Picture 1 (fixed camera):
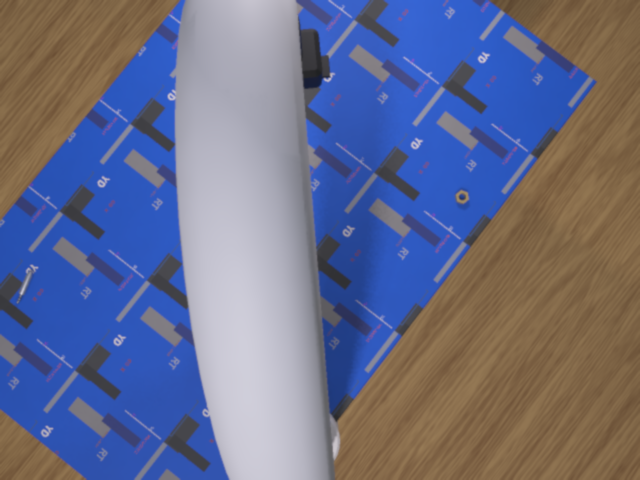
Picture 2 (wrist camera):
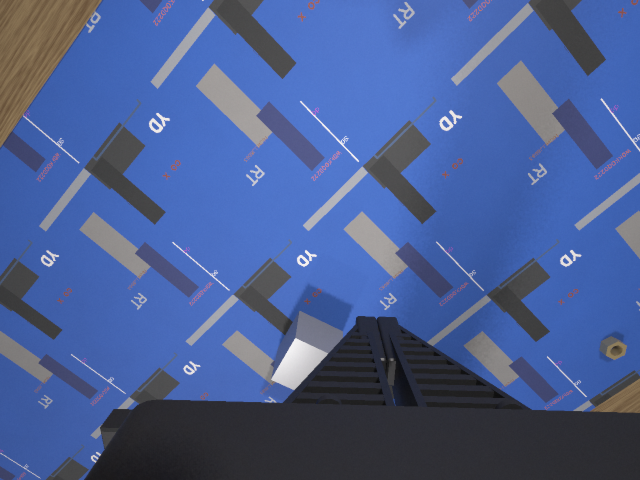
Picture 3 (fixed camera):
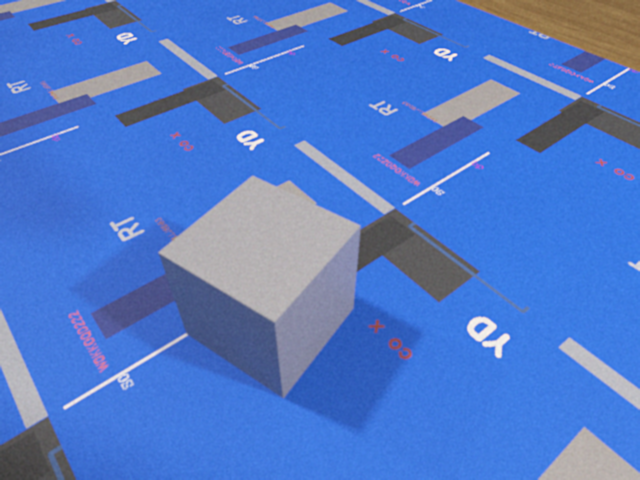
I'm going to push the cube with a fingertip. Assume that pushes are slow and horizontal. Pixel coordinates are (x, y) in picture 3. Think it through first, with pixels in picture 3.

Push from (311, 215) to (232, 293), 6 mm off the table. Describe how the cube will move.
Center of mass: (267, 283)
Looking along the push, its line passes 16 mm right of the center of mass.
Pushing on the right turns it counterclockwise.
Answer: It slides, and turns counterclockwise by about 50° (seen from above).
